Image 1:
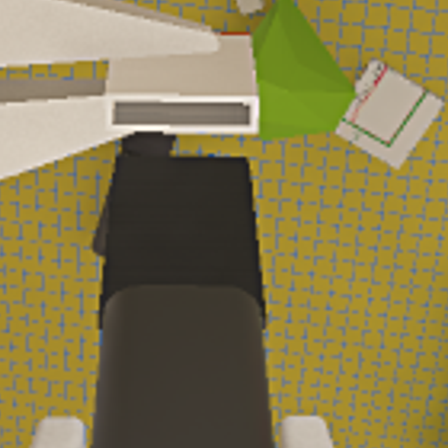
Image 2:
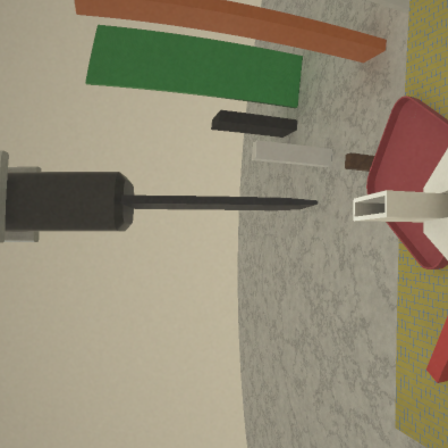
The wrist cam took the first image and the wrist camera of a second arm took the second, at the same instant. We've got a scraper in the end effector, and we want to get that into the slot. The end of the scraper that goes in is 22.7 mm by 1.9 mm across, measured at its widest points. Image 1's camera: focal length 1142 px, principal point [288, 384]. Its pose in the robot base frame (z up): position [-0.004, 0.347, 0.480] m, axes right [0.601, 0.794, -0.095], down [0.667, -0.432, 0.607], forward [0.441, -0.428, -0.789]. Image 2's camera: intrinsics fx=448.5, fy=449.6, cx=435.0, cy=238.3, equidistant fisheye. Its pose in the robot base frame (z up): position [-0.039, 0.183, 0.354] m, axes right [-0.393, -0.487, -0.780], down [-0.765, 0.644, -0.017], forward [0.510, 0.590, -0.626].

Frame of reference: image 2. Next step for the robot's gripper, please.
It's lined up and straight, so push it straight in.
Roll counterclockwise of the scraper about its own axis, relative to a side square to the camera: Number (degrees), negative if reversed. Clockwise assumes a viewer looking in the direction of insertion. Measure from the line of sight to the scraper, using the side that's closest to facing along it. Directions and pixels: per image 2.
+4
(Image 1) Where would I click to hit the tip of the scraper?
[182, 158]
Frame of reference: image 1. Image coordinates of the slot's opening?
[182, 113]
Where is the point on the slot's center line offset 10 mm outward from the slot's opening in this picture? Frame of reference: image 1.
[182, 137]
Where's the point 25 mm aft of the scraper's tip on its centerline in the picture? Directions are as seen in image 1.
[182, 230]
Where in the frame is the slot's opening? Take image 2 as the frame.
[368, 207]
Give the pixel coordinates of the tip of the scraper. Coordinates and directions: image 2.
[308, 205]
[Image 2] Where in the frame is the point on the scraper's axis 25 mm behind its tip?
[219, 203]
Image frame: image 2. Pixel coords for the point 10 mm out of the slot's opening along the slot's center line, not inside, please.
[336, 206]
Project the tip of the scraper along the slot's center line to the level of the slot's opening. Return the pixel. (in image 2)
[368, 207]
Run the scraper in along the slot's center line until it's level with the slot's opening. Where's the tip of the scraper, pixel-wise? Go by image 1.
[182, 113]
